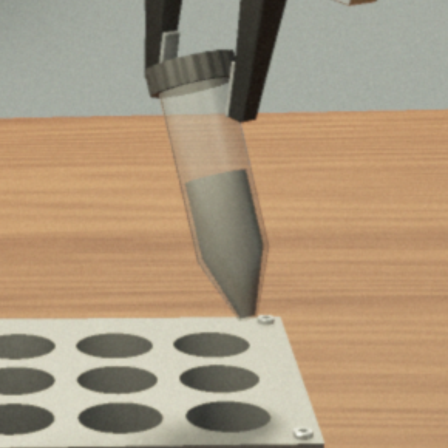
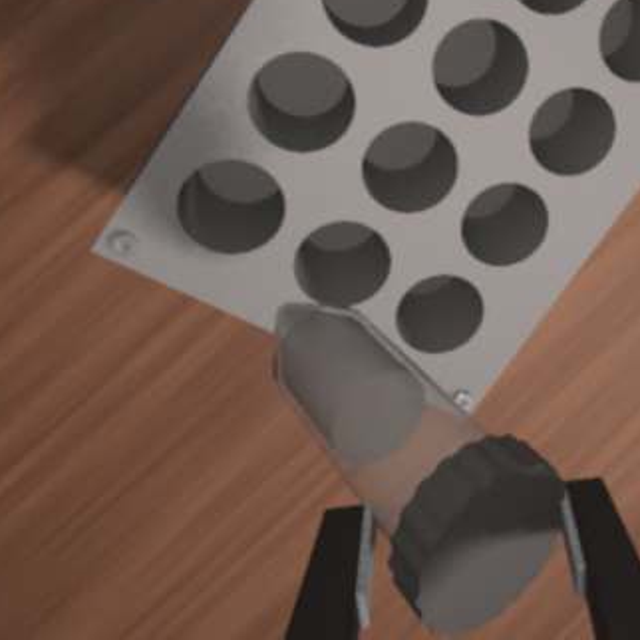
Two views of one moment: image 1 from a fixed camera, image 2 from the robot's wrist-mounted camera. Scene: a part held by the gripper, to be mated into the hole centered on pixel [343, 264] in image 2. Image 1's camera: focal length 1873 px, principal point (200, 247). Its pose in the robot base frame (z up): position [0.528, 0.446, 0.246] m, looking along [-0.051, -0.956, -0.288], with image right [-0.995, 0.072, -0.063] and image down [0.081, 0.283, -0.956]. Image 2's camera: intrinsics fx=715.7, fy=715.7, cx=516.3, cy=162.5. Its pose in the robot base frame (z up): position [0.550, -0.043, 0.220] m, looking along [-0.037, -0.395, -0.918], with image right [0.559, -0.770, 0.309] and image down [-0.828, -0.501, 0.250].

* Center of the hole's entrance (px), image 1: (219, 378)
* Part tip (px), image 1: (248, 319)
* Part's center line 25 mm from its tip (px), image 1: (229, 238)
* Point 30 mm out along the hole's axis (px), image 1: (221, 286)
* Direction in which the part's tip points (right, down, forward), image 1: [0.22, 0.97, -0.04]
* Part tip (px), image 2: (287, 313)
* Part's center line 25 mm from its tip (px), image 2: (335, 366)
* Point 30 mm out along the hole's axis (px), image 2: (349, 324)
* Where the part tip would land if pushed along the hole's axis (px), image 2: (289, 268)
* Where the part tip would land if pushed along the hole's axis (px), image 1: (246, 391)
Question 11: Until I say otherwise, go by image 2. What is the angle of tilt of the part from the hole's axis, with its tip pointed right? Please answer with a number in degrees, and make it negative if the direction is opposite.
-23.2
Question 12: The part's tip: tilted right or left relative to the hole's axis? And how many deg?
23.2 deg left
